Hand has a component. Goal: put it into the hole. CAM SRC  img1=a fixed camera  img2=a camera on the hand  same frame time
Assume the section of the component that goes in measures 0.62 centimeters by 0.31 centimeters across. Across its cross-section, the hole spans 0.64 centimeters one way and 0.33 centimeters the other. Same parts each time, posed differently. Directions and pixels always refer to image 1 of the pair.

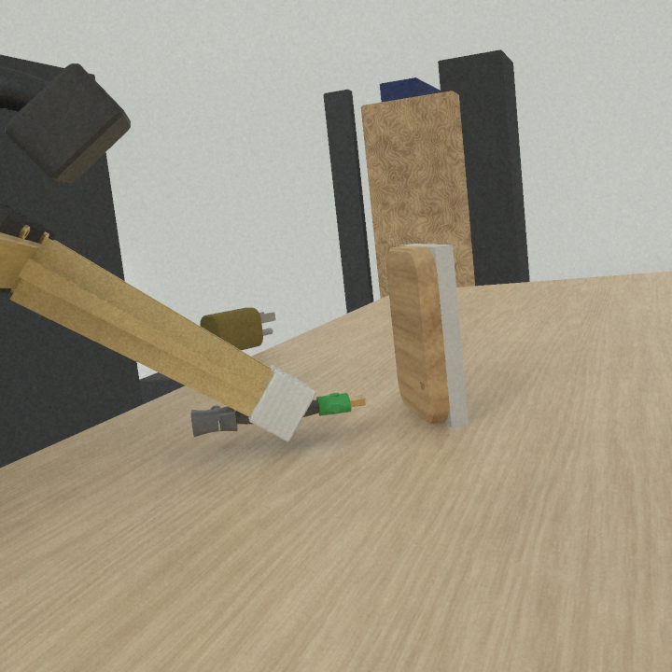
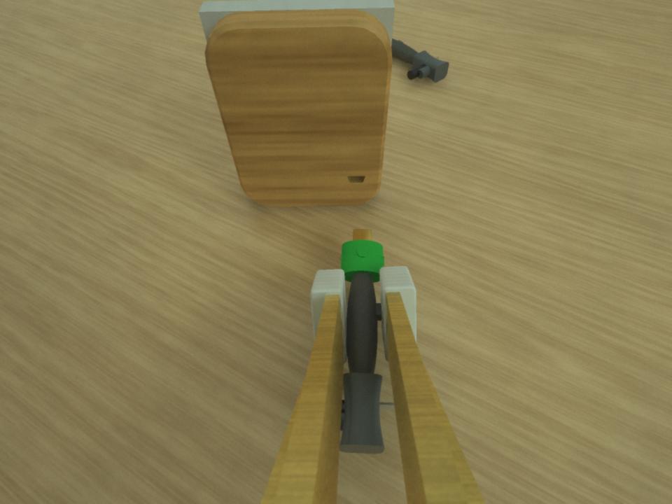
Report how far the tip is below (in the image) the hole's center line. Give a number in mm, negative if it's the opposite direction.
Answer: +2
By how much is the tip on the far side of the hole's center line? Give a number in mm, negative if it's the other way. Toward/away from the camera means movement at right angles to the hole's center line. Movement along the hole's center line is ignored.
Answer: -1
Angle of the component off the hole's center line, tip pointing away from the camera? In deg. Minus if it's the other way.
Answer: -2
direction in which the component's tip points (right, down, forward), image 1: [0.99, -0.12, 0.11]
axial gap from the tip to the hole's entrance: 24 mm

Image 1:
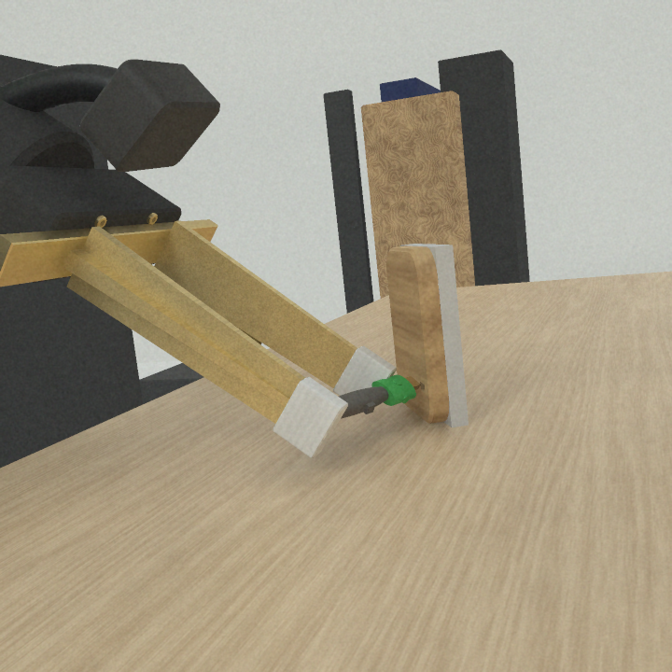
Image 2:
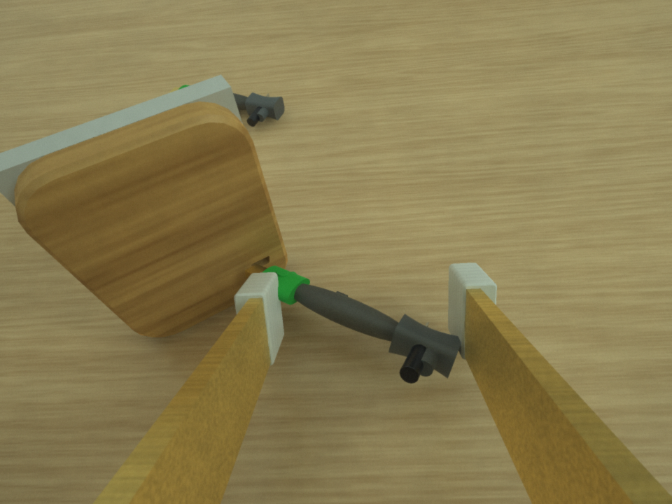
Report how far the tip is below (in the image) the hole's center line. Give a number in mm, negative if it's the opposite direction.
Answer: -2
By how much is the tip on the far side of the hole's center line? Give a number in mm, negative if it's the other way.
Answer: +4
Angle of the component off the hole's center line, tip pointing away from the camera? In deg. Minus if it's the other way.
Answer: +32
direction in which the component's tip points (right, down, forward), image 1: [0.74, -0.18, 0.65]
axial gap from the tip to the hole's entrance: 2 mm

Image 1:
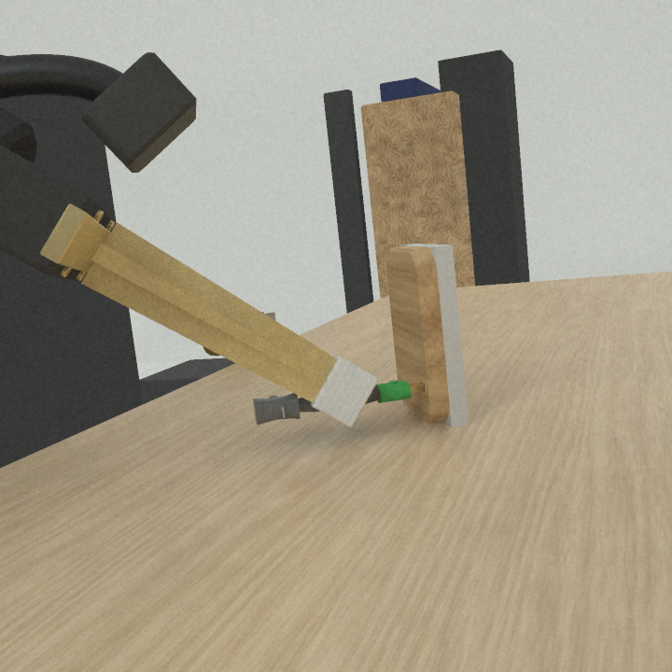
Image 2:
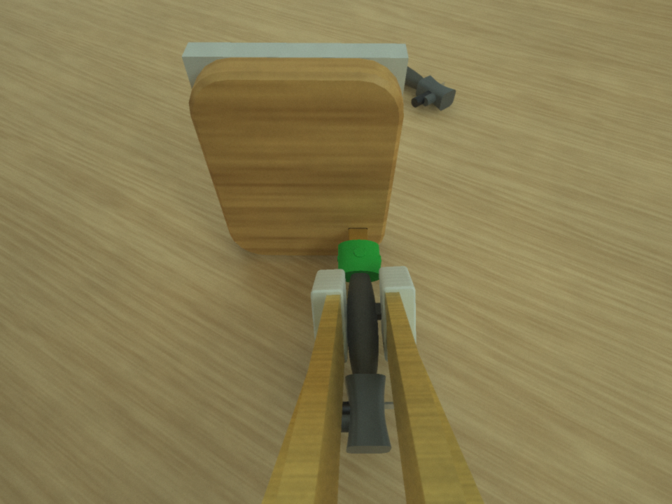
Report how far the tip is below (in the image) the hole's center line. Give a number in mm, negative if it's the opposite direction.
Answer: 0
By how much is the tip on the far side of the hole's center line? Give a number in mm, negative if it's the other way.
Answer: 0
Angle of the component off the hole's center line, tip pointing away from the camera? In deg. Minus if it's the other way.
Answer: 0
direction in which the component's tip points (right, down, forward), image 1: [0.98, -0.13, 0.16]
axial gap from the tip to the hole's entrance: 0 mm

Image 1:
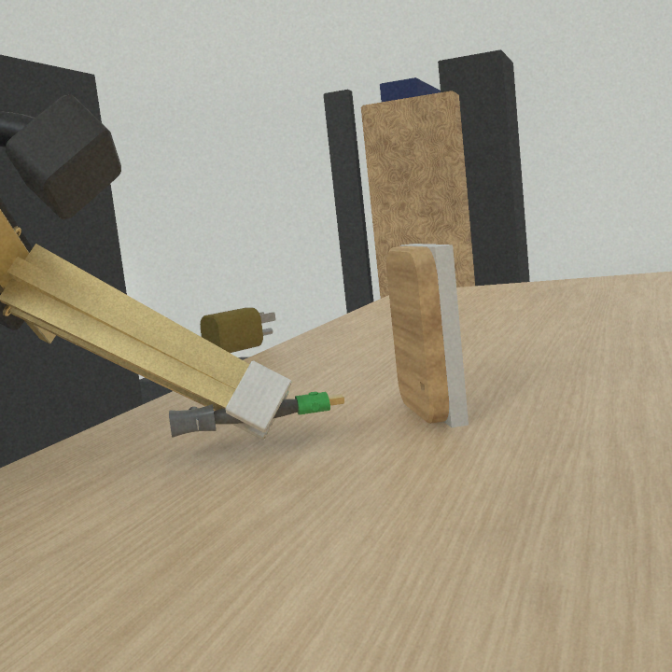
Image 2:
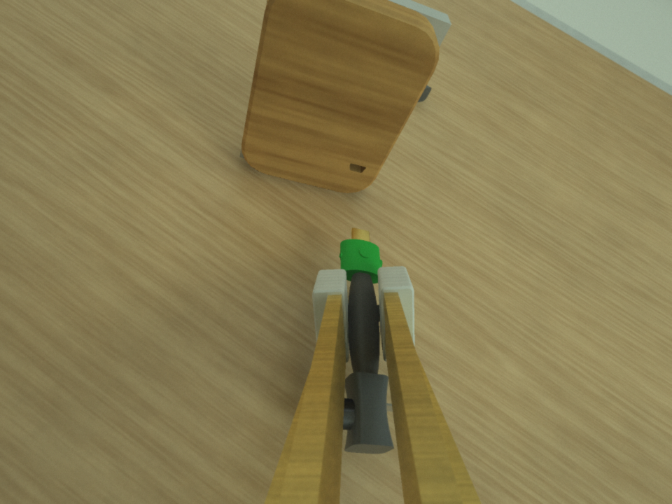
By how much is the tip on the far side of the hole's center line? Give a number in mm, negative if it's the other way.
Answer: 0
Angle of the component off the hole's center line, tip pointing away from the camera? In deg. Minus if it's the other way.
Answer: 0
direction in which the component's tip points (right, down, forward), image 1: [0.98, -0.13, 0.16]
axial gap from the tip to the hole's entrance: 32 mm

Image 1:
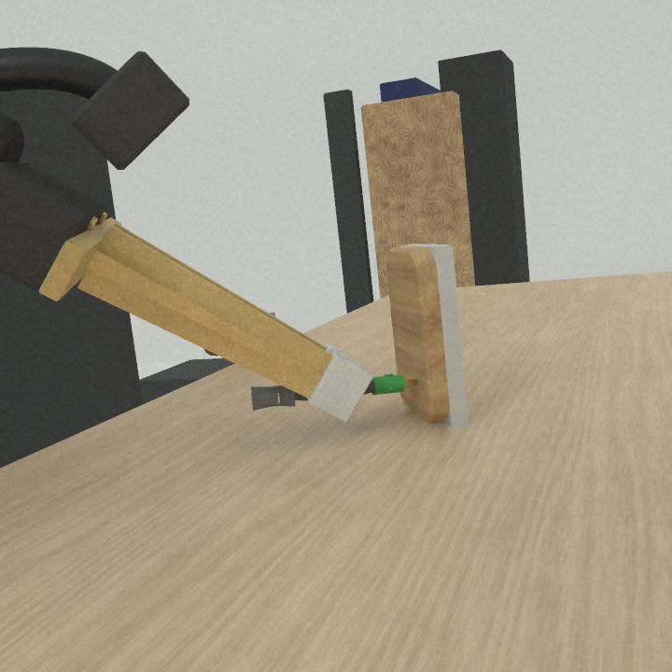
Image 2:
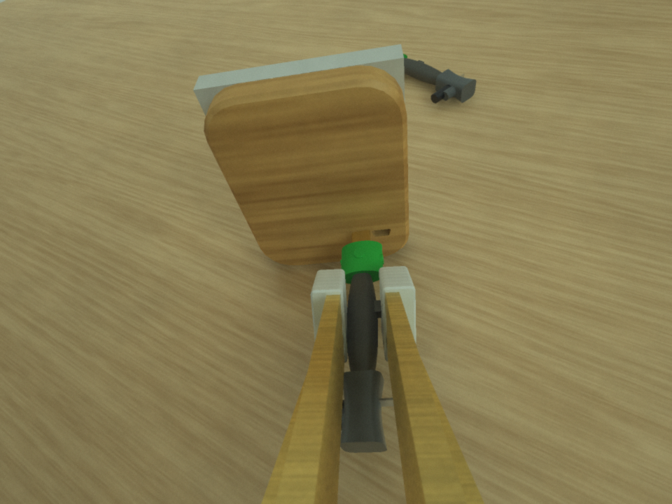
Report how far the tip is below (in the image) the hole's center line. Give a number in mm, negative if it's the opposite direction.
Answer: -2
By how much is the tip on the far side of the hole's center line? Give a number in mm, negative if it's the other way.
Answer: +6
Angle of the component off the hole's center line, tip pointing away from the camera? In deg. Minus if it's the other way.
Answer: -1
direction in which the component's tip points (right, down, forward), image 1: [0.99, -0.09, 0.13]
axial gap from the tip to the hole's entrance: 0 mm

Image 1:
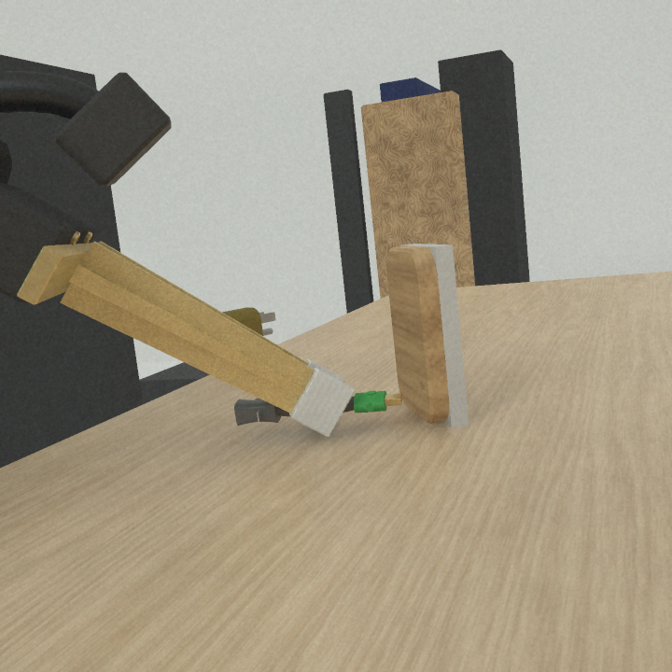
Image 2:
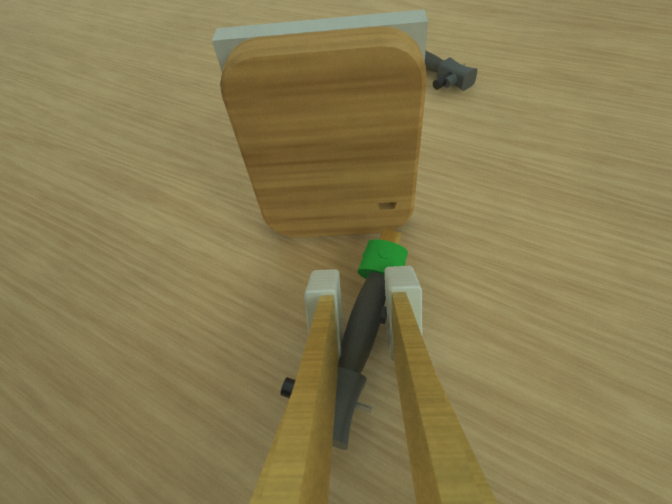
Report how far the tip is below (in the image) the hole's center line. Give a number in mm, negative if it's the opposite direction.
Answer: +4
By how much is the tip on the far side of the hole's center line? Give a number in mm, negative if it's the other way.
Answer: 0
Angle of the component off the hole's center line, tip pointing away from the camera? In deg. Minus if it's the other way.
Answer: -18
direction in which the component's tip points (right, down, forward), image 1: [0.98, -0.09, -0.16]
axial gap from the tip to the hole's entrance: 9 mm
